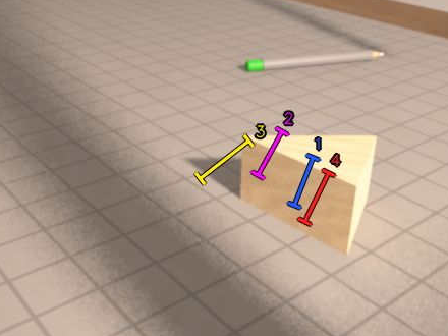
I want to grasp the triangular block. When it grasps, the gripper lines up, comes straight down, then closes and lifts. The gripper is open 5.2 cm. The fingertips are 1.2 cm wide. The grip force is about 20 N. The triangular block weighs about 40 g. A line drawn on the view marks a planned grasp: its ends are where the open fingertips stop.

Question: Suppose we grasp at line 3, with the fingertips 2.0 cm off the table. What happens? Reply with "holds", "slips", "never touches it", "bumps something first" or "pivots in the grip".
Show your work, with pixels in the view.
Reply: Open fingertips: [200, 178] and [248, 140]
Way in: clear.
Between the pads: nothing. They close 0.5 cm to the side of it.
Answer: never touches it
